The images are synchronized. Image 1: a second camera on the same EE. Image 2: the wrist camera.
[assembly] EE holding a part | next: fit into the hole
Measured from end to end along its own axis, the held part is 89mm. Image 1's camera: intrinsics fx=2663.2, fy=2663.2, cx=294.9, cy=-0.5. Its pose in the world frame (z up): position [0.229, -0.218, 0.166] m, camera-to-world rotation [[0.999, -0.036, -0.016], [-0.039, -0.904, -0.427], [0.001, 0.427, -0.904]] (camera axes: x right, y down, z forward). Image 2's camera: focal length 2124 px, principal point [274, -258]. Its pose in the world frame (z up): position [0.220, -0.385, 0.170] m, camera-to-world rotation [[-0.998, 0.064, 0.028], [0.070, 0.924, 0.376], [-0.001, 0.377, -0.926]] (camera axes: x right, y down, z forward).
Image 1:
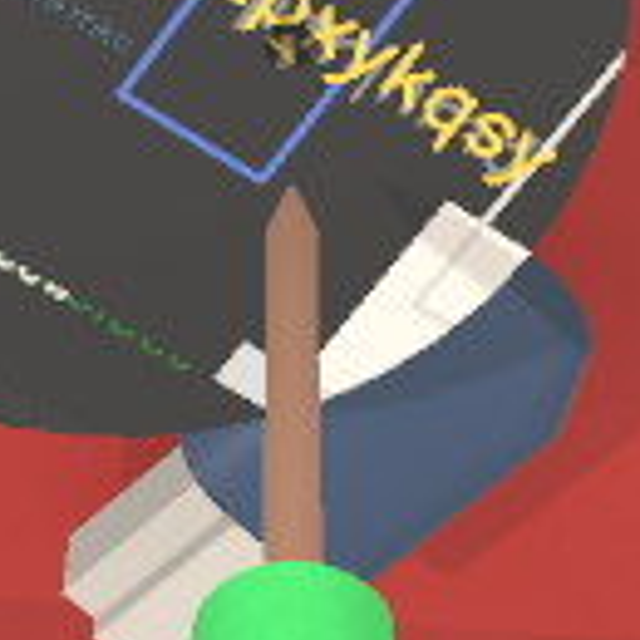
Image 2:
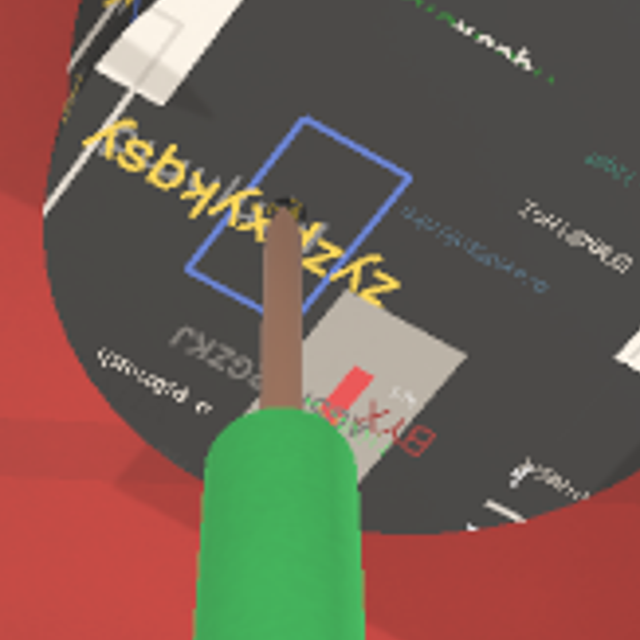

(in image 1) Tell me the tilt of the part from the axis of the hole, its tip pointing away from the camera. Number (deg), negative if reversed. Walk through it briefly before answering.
Tip at [291, 188]
30 mm back along its center line: [292, 568]
If it were straight, that would be at [291, 506]
The difference has a component of 65.4 px further from the camera
At about 17.54 px/mm, that's 65.4 / 17.54 = 3.7 mm
Its back end leans asin(3.7 / 30) = 7° that way, so its tip points nearer to the camera
Answer: -7

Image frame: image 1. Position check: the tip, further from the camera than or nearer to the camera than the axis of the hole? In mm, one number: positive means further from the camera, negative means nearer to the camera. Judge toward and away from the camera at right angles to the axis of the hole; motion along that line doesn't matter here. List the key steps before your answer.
Image 1: tip at [291, 188], hole at [289, 45]
Image 2: tip at [283, 208], hole at [286, 213]
Let g be the gap along the axis, d the offset away from image 1's camera, and s the offset to the right in image 1
s ≈ 0.1 mm
In image 1 it looks 8.1 mm out along the axis: 0.44 g + 0.9 d = 8.1
In image 2 it looks -0.4 mm out along the axis: 0.57 g - 0.82 d + 0.02 s = -0.4
Solving: g = 7.2 mm, d = 5.5 mm
Answer: +5.5
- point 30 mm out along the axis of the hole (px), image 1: [288, 323]
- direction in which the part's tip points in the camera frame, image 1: [0.00, -0.54, 0.84]
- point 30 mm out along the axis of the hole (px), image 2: [288, 473]
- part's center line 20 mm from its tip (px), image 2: [282, 348]
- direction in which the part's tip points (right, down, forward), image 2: [0.01, -0.26, 0.97]
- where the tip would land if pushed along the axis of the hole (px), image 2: [283, 156]
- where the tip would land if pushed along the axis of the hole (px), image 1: [291, 128]
